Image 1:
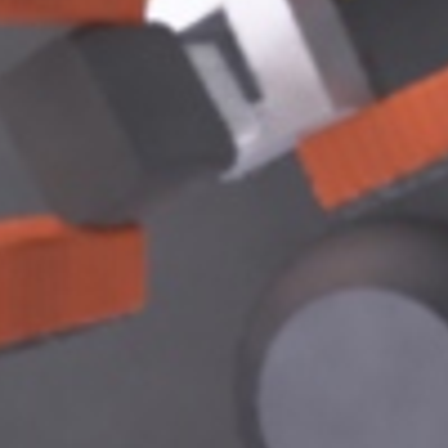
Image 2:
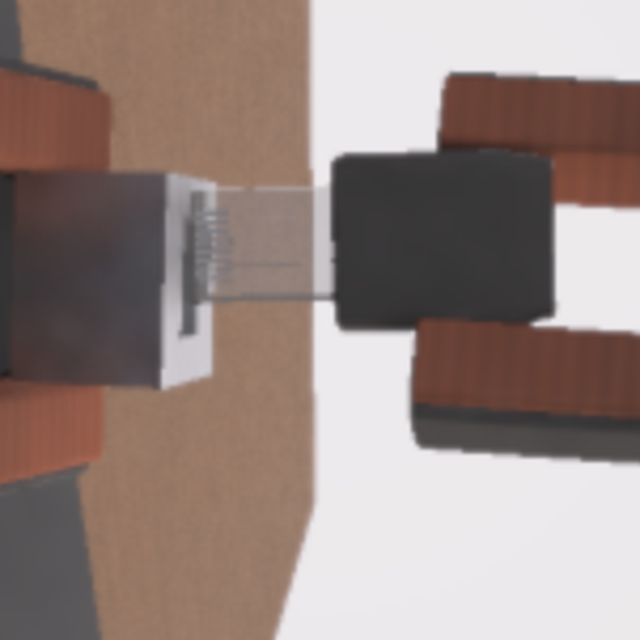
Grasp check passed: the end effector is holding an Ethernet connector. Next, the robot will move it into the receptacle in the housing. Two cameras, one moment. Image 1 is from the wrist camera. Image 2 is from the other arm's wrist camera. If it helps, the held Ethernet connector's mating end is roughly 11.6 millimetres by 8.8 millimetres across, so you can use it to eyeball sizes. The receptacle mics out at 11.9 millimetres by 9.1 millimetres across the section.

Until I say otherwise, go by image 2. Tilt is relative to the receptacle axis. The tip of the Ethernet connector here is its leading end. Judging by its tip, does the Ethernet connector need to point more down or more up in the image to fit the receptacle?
up
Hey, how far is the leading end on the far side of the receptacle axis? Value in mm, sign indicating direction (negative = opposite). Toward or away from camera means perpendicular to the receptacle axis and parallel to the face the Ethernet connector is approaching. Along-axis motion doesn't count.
1.9
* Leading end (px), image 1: (216, 101)
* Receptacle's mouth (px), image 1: (219, 64)
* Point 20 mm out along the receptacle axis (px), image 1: (142, 66)
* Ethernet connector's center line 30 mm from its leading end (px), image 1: (99, 125)
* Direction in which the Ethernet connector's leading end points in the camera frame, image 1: [0.30, -0.10, 0.95]
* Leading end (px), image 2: (199, 244)
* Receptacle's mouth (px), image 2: (190, 279)
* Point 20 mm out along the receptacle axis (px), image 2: (379, 286)
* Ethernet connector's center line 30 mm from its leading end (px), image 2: (483, 238)
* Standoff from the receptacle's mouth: 0.4 mm
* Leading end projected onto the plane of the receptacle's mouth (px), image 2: (195, 244)
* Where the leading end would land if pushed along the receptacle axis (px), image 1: (218, 101)
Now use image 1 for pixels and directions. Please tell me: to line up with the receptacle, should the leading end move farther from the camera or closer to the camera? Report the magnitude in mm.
Closer, 0.4 mm
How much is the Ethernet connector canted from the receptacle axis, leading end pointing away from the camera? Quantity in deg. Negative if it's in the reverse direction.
1
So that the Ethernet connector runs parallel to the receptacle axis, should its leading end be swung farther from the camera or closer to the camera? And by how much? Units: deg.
Closer, 1 degree
